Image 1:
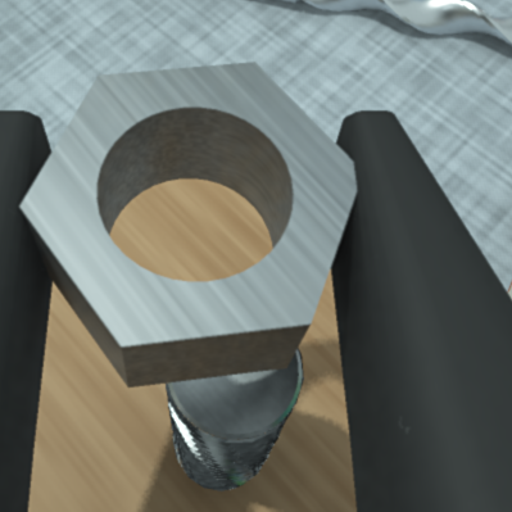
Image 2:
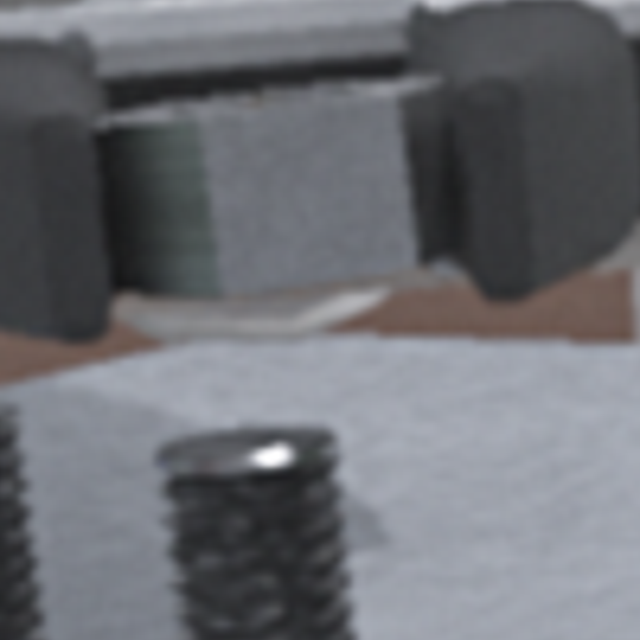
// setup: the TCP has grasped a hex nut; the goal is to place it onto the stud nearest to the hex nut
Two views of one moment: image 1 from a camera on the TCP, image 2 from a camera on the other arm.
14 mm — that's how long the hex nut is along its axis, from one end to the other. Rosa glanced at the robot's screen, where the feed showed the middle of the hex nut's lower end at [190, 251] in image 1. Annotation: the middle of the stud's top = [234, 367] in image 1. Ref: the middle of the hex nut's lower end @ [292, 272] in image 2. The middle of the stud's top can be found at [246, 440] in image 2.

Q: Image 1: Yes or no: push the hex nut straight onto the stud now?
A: No. Shift the hex nut 6 mm right and 7 mm toward the camera. Then guide it straight on.
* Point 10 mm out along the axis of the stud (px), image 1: [239, 341]
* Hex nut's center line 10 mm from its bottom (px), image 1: [193, 207]
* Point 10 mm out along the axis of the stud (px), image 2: [234, 322]
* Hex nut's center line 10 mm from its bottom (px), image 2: [276, 146]
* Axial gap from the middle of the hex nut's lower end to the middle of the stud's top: 15 mm
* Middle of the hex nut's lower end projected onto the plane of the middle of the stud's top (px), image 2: [310, 451]
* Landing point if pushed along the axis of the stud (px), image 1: [190, 300]

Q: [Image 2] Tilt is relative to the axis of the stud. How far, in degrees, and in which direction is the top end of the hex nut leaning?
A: 2° to the left

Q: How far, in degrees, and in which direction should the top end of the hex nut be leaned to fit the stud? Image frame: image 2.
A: 2° to the right
